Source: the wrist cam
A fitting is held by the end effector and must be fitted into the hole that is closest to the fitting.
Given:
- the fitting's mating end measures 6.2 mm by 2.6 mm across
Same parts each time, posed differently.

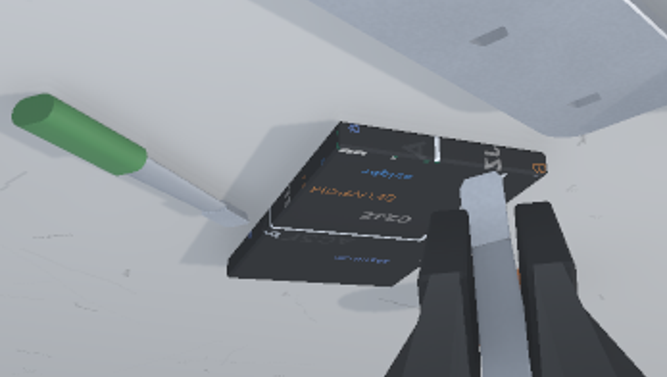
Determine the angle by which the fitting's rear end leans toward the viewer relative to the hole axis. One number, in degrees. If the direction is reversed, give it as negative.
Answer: 2

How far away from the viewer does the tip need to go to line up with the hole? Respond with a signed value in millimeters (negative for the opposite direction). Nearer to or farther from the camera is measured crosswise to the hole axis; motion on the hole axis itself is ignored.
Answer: 0.7

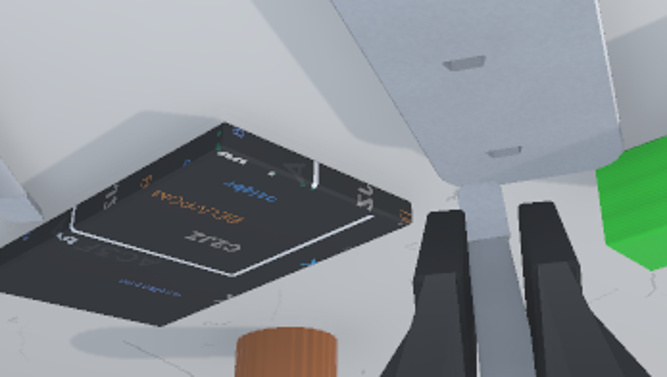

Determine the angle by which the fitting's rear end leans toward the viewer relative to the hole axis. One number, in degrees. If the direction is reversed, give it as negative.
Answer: 14

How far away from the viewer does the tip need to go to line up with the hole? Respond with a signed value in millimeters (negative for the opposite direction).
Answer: -6.2

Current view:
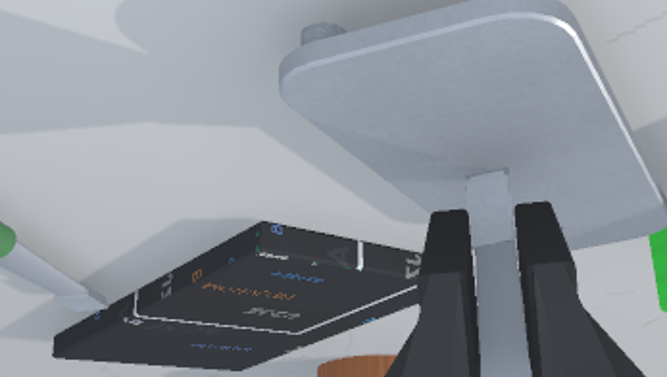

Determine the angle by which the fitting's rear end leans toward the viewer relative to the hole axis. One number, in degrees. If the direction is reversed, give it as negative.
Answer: 0

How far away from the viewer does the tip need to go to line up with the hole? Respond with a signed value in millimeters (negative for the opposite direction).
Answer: 0.0

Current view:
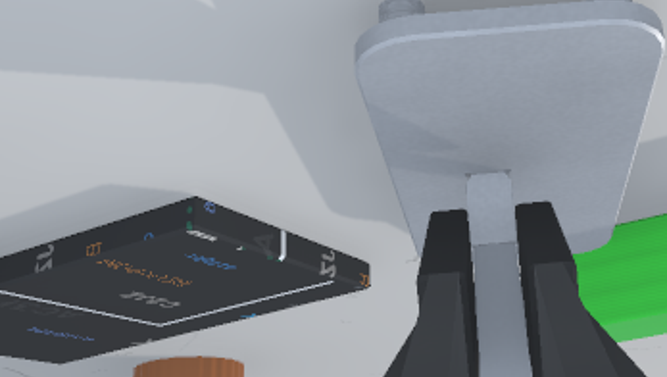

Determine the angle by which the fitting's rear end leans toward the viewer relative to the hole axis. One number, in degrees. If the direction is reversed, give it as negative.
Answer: 0

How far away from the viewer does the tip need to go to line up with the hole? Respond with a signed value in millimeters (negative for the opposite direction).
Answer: 0.0

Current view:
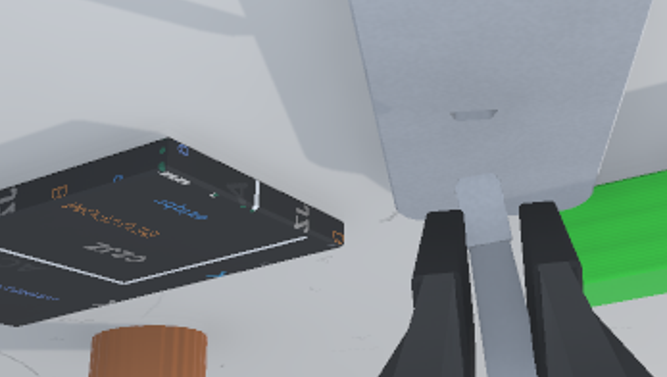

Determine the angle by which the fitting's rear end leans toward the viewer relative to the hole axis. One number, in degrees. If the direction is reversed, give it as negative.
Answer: 2

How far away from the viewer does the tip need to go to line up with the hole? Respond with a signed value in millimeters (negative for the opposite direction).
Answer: -5.6

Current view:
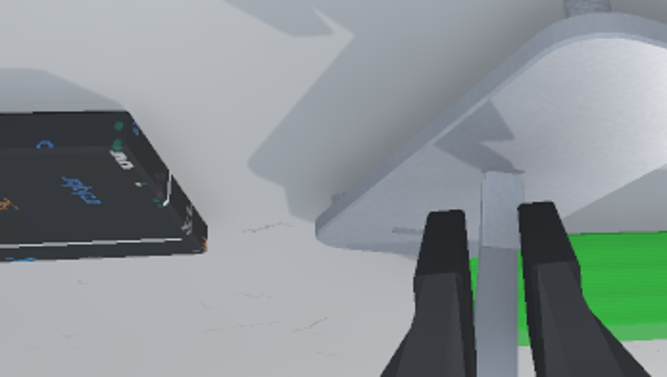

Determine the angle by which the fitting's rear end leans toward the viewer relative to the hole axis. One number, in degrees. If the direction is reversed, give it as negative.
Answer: -9

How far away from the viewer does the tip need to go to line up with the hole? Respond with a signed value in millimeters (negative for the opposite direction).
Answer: 0.0

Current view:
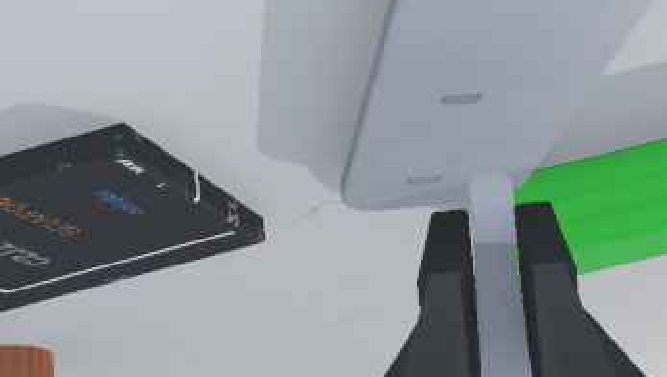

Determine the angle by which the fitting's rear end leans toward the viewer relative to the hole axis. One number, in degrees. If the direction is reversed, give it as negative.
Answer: 1

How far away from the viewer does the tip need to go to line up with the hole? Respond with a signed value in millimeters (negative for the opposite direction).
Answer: -0.3
